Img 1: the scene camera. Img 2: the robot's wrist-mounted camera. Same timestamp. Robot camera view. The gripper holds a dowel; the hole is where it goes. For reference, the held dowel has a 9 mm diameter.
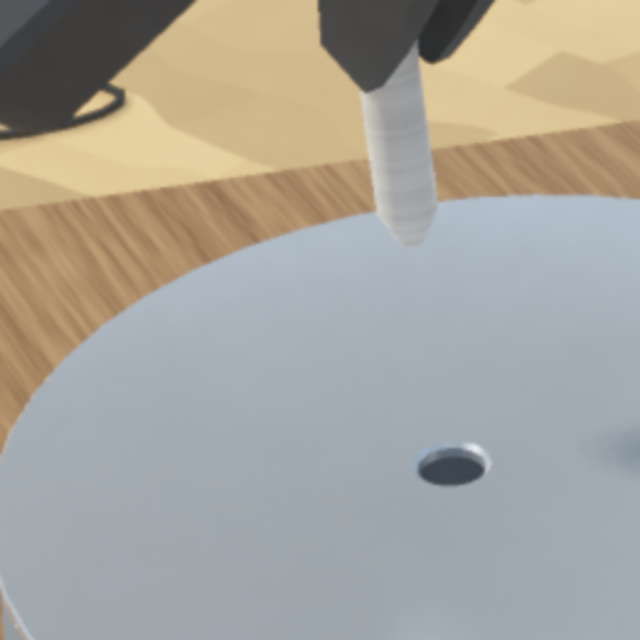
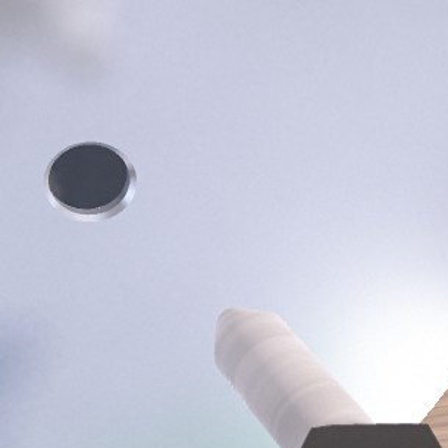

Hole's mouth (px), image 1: (451, 463)
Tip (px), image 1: (412, 242)
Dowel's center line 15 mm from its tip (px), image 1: (399, 150)
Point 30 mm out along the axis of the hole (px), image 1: (443, 297)
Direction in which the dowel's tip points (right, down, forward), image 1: [0.06, 0.88, 0.46]
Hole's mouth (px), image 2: (91, 182)
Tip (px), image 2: (230, 320)
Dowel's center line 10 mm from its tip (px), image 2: (271, 368)
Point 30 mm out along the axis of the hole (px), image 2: (151, 304)
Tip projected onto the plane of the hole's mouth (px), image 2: (146, 174)
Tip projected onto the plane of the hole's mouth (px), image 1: (423, 443)
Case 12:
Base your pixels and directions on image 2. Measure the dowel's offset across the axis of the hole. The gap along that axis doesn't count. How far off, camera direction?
2.1 mm too far from the camera.
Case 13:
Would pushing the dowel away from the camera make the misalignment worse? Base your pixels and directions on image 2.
Yes
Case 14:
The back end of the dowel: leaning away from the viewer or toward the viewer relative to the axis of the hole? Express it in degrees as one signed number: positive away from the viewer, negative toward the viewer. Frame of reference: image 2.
2
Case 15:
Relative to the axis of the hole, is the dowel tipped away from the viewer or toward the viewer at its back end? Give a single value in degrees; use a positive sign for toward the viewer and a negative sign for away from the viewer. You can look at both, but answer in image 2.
-2
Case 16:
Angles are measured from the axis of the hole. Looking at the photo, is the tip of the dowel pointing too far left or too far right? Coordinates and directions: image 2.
It's pointing too far left.
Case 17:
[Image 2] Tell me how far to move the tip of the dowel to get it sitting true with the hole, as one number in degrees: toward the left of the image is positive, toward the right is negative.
-7°
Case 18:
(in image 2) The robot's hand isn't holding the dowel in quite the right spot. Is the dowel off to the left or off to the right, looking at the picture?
It's off to the right.
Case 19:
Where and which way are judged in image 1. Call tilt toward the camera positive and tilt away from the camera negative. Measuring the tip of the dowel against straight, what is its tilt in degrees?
+6°
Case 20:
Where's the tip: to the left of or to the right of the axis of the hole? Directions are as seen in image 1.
Left
